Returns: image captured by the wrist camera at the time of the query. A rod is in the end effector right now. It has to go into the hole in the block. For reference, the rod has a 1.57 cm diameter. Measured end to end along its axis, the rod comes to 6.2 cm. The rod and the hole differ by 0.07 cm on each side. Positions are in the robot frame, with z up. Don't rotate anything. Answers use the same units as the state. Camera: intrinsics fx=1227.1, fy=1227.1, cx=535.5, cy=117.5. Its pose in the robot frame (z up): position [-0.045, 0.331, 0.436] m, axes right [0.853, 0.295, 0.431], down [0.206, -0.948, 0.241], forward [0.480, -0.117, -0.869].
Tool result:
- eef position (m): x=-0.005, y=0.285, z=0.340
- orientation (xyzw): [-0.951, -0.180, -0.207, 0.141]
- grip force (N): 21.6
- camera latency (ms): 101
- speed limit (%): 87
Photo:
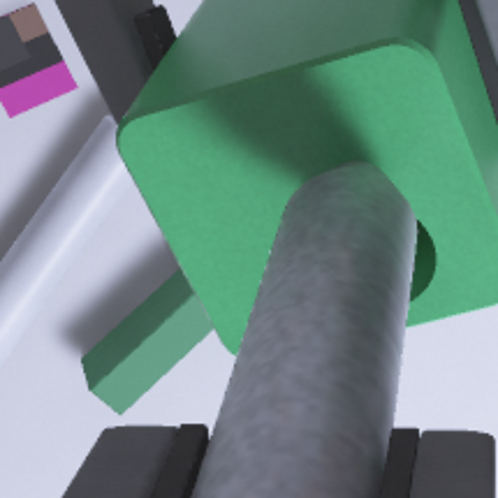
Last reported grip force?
21.6 N
